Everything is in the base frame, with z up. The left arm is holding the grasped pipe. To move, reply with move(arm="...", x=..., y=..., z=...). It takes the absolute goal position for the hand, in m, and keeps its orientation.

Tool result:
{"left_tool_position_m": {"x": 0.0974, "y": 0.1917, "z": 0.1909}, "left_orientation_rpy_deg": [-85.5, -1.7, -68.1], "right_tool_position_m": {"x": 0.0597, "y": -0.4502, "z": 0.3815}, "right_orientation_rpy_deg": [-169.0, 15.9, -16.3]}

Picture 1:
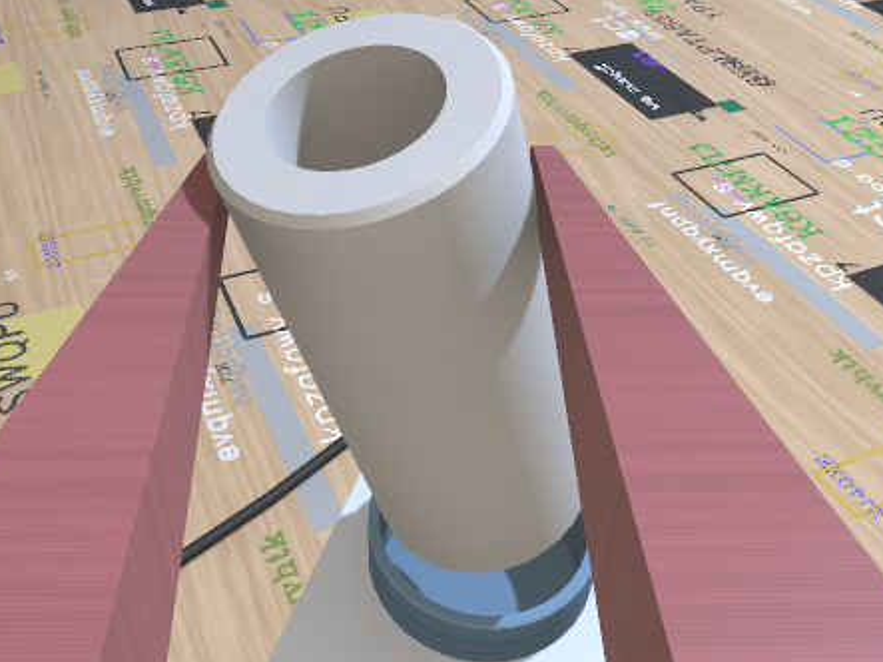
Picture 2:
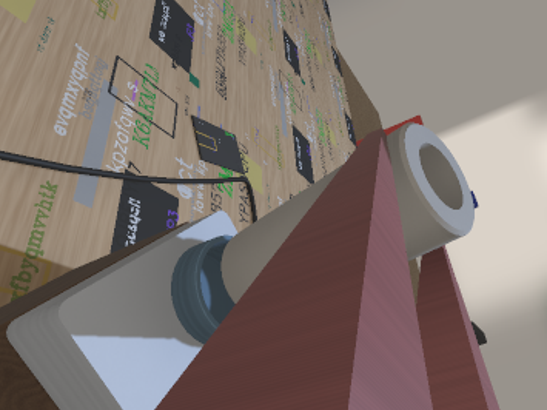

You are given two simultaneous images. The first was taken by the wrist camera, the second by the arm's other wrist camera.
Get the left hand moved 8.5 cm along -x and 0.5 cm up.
move(arm="left", x=0.0124, y=0.1917, z=0.1959)
